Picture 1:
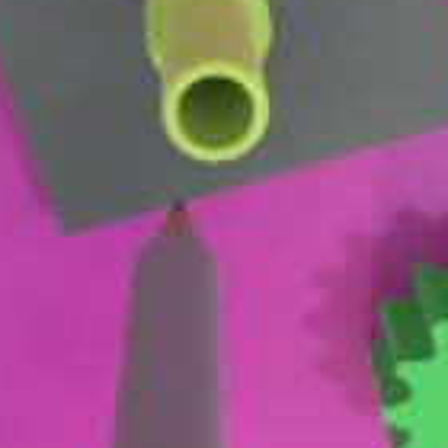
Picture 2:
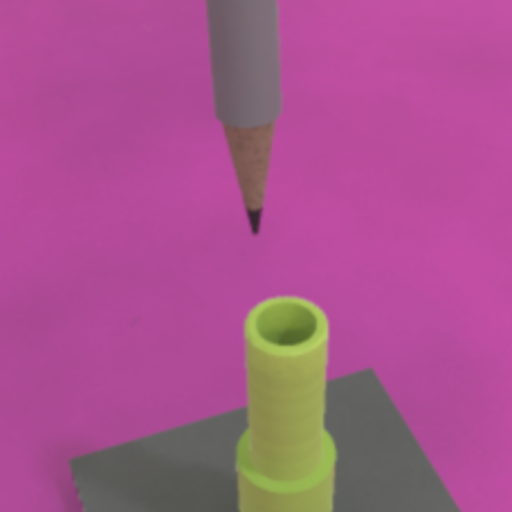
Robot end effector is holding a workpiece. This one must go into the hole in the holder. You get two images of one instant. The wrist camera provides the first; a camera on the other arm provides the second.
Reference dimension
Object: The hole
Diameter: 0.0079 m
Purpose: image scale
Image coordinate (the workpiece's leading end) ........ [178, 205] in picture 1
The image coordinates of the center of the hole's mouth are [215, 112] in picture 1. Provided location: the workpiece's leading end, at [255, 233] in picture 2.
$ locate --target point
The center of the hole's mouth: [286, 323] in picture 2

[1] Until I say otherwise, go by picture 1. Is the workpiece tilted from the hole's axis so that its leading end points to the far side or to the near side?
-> Far side
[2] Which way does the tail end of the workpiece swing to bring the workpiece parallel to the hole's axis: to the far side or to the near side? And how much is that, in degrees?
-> Far side, 4°
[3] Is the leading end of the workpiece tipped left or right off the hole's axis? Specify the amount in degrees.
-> Right, 1°
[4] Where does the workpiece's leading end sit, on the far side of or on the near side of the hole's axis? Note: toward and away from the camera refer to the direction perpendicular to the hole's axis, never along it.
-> Far side
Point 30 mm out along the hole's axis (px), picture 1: [226, 239]
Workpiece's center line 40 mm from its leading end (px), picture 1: [168, 414]
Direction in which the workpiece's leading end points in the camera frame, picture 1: [0.04, -0.39, 0.92]
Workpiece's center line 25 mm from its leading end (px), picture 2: [243, 35]
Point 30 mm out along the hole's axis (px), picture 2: [286, 129]
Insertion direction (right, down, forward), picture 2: [0.00, 0.70, 0.71]
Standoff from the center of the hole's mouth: 17.5 mm
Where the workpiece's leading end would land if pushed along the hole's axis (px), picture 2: [258, 339]
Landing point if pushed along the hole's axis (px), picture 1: [177, 135]
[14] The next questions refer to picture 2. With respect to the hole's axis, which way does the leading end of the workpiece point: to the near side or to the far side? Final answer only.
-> Near side
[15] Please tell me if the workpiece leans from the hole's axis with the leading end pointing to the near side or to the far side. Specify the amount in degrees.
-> Near side, 4°
